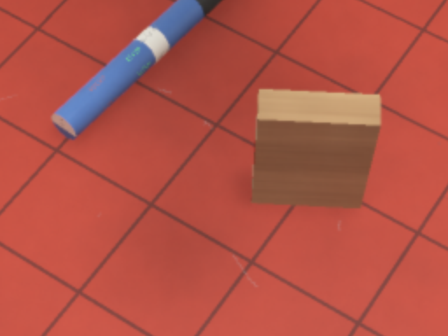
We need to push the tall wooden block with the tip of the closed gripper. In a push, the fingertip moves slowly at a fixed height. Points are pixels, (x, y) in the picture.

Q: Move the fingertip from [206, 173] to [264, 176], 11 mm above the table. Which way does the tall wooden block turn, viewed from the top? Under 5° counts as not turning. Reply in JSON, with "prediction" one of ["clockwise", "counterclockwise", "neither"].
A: {"prediction": "neither"}

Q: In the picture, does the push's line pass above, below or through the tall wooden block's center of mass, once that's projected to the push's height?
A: Through it

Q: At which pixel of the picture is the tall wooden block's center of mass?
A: [312, 151]
